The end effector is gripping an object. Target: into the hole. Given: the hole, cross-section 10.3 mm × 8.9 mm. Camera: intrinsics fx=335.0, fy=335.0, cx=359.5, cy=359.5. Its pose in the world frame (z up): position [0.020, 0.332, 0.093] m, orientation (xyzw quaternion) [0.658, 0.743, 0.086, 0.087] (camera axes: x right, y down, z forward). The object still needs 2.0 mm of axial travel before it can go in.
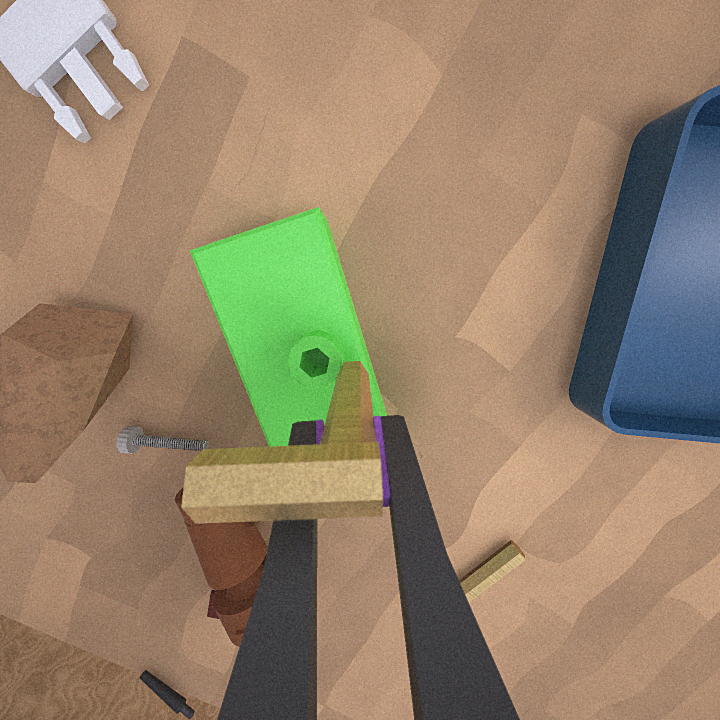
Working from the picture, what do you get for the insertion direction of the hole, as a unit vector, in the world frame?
[0.00, 0.00, -1.00]
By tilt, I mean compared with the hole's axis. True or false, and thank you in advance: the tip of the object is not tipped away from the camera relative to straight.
False
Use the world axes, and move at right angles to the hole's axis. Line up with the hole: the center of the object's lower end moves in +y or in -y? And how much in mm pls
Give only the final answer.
12.7 mm -y
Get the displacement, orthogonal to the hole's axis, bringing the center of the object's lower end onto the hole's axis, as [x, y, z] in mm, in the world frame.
[-1.7, -12.7, 0.0]
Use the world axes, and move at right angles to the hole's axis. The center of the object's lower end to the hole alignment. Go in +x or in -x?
-x
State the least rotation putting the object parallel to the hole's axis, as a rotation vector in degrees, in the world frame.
[1, 2, 0]
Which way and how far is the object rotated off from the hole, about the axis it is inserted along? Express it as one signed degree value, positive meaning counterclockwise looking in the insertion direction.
-15°
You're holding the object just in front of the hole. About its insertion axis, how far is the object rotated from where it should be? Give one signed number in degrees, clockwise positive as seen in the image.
+15°
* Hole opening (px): (314, 362)
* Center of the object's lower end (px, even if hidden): (353, 374)
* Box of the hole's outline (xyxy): [299, 348, 329, 377]
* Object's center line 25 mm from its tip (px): (351, 399)
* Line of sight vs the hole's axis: 17°
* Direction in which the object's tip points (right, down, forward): [0.00, -0.21, 0.98]
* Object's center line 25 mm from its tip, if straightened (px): (349, 403)
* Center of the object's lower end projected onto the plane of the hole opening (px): (353, 372)
